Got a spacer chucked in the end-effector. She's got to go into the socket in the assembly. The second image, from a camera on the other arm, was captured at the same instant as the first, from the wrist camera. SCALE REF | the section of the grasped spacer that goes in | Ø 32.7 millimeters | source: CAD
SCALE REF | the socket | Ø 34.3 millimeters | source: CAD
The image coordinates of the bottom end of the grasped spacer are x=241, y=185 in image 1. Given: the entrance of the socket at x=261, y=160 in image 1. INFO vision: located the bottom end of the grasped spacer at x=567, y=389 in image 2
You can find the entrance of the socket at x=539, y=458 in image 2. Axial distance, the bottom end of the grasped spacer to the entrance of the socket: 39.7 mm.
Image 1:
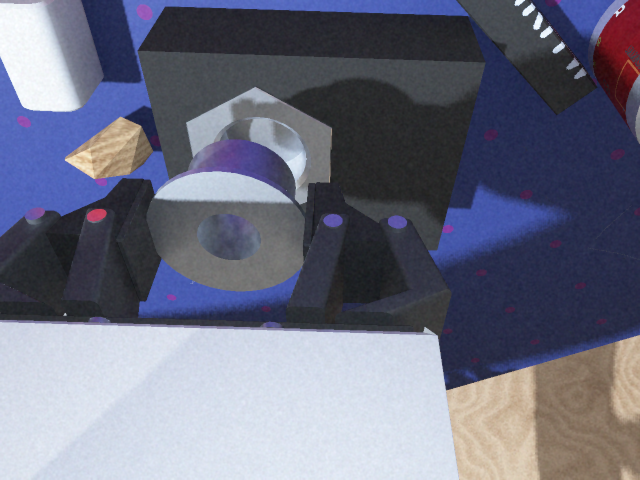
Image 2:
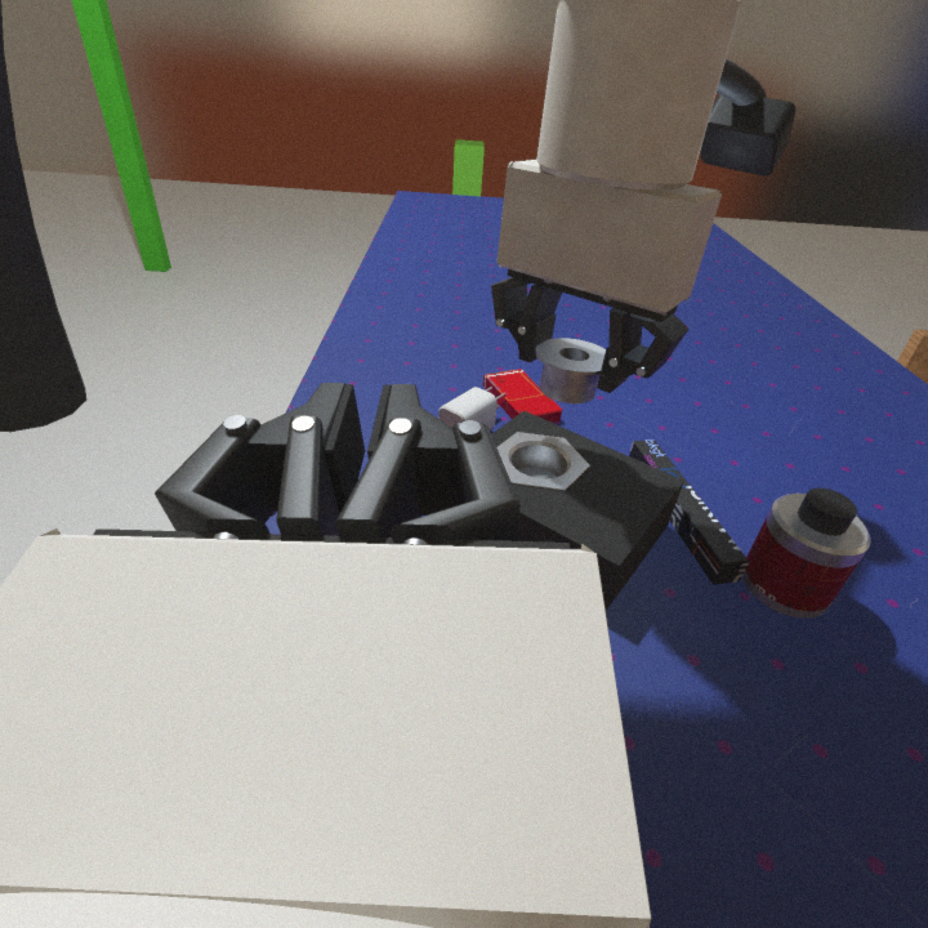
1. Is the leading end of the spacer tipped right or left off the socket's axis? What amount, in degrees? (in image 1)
right, 0.4°
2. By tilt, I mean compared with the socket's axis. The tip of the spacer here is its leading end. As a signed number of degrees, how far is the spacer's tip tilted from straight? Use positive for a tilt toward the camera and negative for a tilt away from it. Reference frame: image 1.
-1.8°
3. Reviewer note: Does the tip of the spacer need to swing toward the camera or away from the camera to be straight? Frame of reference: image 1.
The tip needs to swing 1.8° toward the camera.
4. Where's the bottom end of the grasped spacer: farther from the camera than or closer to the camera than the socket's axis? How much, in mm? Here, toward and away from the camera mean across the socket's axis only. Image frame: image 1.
closer, 19.8 mm
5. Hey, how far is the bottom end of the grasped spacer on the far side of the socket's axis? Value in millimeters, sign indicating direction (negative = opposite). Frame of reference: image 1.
-19.8
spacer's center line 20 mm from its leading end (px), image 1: x=230, y=230
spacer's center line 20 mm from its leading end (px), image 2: x=573, y=358
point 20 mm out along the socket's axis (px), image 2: x=544, y=431
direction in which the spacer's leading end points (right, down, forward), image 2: [-0.08, 0.82, 0.56]
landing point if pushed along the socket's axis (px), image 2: x=556, y=444
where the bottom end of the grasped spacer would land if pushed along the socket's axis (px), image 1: x=258, y=114
